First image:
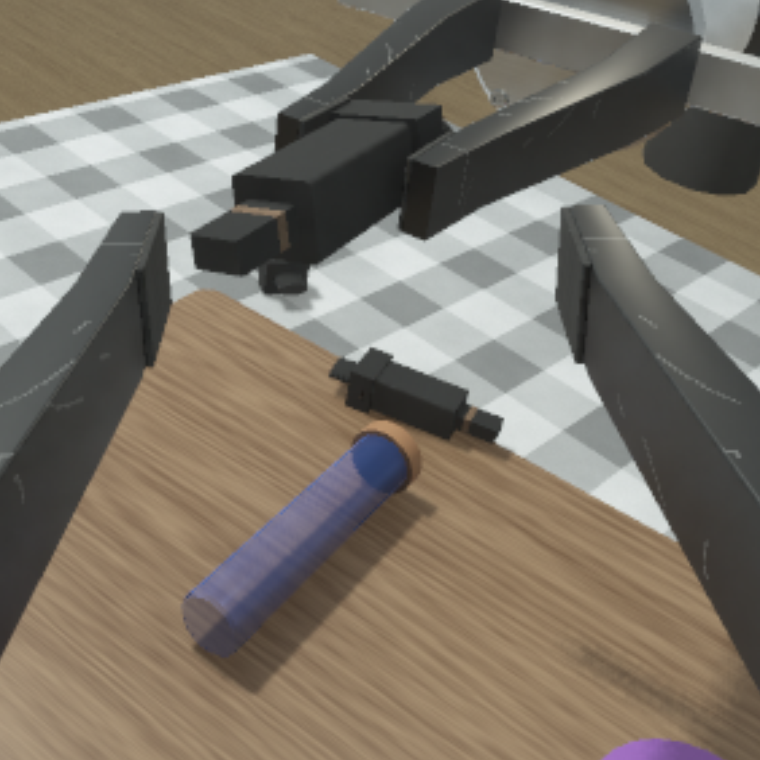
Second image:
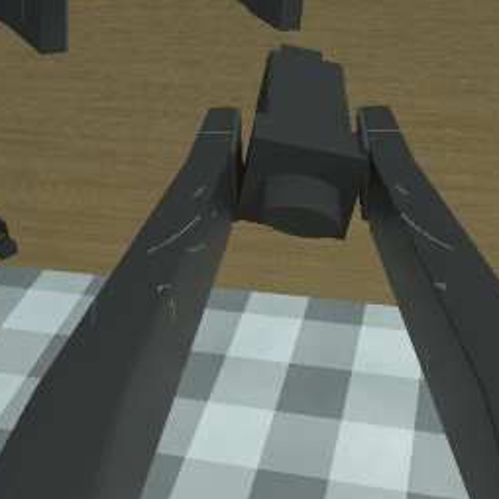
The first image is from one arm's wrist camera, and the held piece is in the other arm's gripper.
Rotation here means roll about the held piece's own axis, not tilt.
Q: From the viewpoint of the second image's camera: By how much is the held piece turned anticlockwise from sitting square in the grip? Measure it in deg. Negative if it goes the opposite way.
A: -14
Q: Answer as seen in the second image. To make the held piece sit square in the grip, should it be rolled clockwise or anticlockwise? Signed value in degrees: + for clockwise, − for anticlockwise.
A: -14
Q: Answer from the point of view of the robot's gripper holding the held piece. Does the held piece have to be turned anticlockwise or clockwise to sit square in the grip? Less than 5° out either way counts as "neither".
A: anticlockwise
